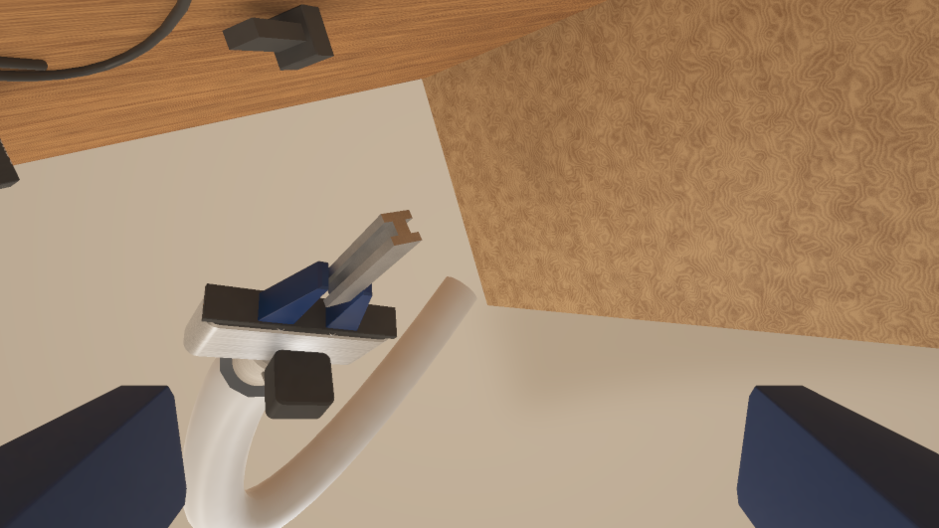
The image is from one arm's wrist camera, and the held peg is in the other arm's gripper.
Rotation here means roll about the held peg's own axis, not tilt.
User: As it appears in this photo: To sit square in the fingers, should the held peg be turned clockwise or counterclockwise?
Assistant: clockwise
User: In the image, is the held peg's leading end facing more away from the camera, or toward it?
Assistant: toward
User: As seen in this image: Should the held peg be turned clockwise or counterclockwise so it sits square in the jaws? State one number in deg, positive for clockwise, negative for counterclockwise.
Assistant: 22
